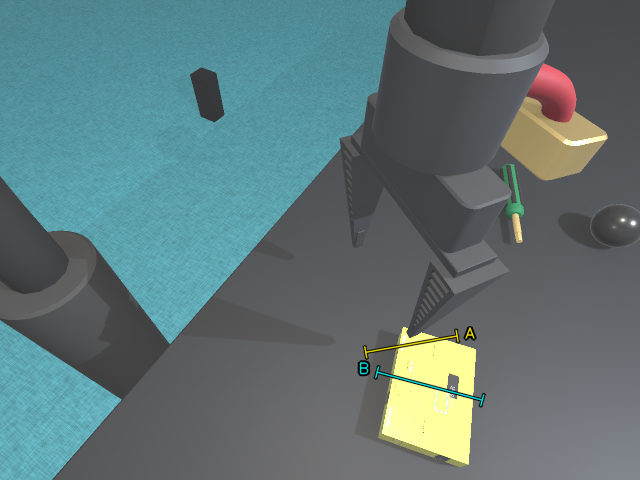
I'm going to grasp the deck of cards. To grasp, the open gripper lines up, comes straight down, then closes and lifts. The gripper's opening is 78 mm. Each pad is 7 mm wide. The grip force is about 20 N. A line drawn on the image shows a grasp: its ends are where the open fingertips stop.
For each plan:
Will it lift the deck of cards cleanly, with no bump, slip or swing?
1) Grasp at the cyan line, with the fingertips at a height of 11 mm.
Yes.
